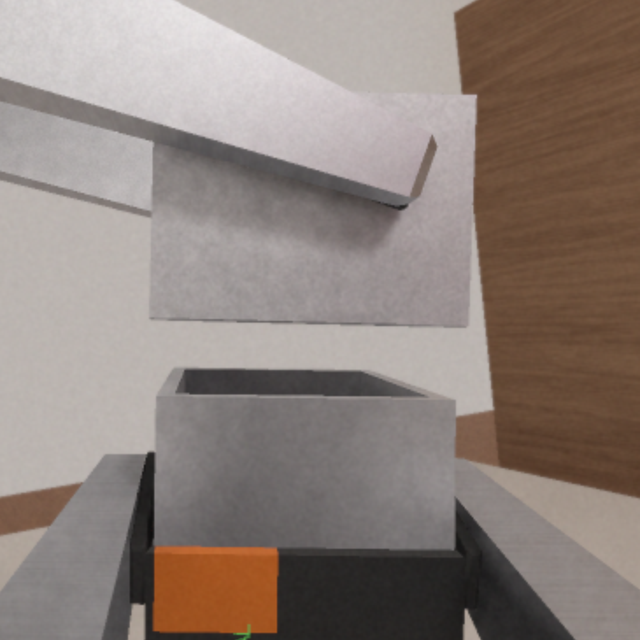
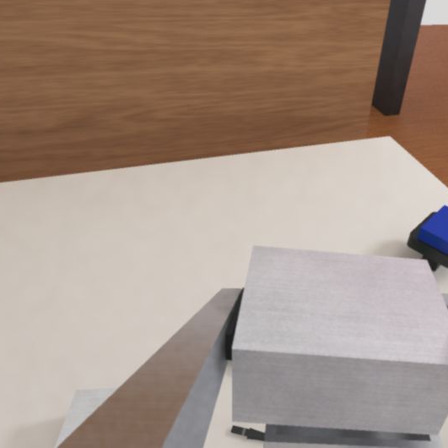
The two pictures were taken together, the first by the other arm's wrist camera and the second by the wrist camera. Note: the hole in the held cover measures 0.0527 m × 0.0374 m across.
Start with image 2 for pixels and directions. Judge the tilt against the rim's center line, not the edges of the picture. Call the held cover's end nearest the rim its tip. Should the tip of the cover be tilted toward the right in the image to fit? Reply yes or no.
yes
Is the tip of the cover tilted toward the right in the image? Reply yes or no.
no
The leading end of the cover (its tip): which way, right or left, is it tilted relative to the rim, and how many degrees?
Left, 2°
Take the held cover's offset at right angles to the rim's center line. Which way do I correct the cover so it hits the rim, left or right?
right
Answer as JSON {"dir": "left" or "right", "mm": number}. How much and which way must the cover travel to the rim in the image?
{"dir": "right", "mm": 6.3}
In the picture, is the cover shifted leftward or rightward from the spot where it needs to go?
It's shifted leftward.
